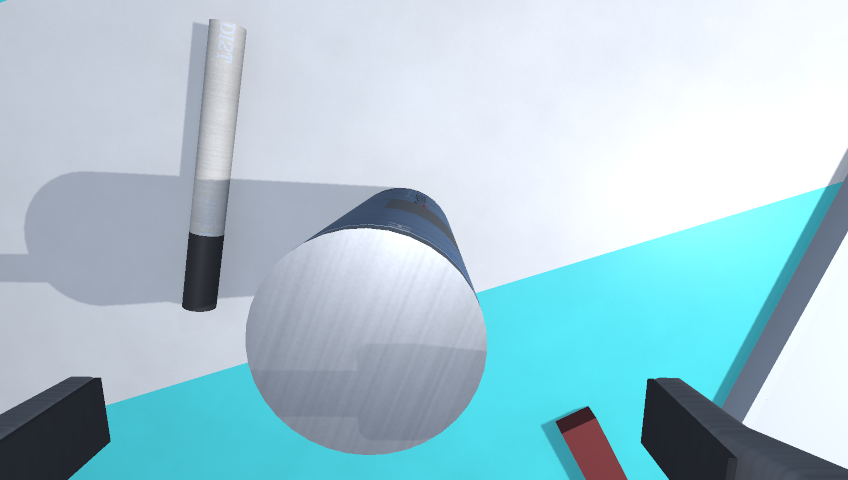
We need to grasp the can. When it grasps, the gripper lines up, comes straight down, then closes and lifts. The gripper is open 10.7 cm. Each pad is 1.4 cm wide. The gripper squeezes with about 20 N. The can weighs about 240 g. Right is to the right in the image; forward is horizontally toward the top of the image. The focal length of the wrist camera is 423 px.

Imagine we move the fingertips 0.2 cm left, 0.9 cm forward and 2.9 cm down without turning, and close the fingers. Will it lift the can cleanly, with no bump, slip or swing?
Yes.

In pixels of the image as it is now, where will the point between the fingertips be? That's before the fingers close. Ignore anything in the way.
[378, 316]

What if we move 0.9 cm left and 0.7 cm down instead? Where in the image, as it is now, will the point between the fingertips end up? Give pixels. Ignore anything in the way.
[336, 390]

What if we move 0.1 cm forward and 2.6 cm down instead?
[386, 348]
